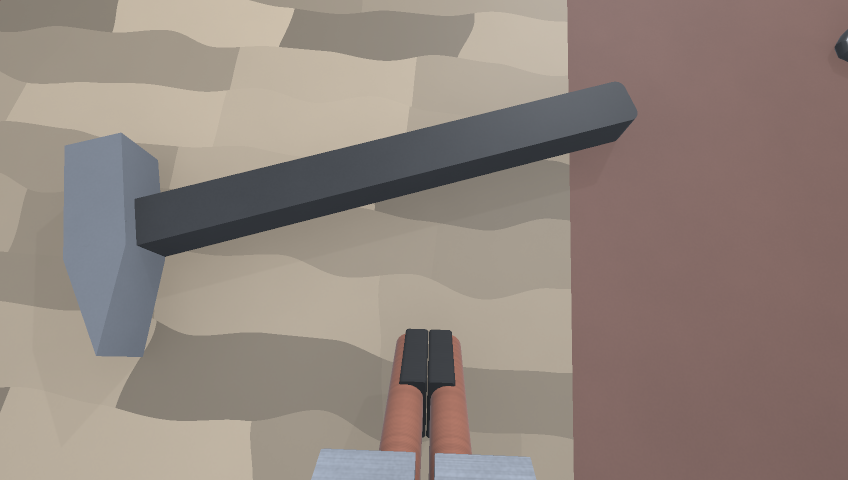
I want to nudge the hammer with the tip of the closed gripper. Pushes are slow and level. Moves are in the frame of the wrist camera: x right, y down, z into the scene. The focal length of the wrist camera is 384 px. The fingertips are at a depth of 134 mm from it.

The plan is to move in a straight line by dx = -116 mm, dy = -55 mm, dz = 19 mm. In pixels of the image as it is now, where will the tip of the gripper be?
(134, 202)

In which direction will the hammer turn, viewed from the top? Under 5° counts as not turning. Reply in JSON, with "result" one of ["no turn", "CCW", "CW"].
{"result": "CCW"}
